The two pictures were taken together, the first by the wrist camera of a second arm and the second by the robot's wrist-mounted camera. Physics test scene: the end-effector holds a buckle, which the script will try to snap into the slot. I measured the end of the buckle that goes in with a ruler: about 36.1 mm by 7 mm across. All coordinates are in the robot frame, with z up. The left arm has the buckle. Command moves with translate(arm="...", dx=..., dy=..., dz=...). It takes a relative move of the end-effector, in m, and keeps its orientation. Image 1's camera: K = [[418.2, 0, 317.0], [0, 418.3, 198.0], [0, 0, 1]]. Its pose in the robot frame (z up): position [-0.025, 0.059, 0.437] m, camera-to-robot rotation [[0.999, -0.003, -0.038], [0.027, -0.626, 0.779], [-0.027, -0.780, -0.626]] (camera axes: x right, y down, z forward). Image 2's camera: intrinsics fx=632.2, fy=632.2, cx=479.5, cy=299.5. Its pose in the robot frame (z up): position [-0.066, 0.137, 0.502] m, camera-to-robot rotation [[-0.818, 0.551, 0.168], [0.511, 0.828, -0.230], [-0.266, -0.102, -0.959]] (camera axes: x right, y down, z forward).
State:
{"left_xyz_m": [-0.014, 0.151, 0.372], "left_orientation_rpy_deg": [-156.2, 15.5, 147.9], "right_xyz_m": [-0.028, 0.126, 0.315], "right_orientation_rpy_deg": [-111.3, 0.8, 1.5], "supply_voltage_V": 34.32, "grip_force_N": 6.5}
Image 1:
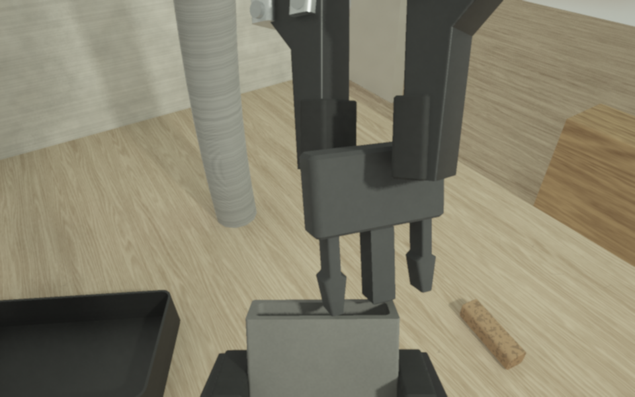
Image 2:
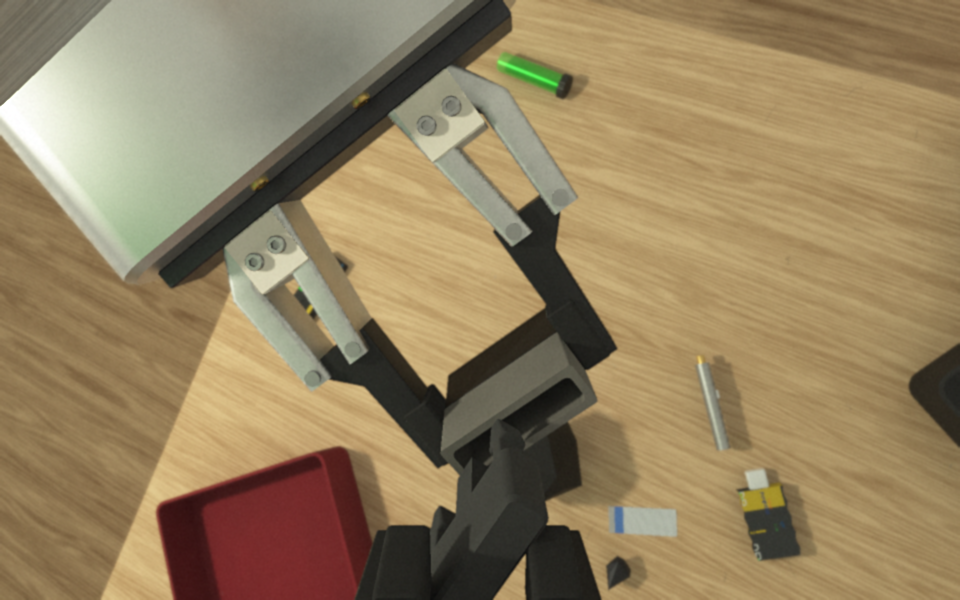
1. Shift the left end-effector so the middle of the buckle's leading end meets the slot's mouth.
translate(arm="left", dx=-0.016, dy=-0.004, dz=0.001)
